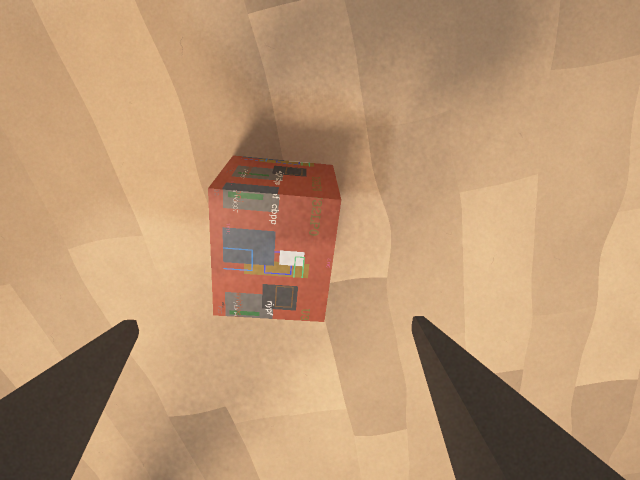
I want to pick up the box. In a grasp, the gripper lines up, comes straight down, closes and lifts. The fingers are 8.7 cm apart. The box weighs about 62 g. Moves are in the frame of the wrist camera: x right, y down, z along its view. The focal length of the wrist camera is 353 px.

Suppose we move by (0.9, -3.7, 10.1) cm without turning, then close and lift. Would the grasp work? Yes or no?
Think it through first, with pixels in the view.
Open fingertips: (239, 222) and (383, 222)
Their height above the table: 1.5 cm
Way in: a finger hits the box at (225, 263).
Answer: No

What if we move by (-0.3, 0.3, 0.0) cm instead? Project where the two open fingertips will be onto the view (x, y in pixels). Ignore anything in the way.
(128, 334) and (402, 330)

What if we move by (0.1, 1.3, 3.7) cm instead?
(185, 335) and (391, 332)
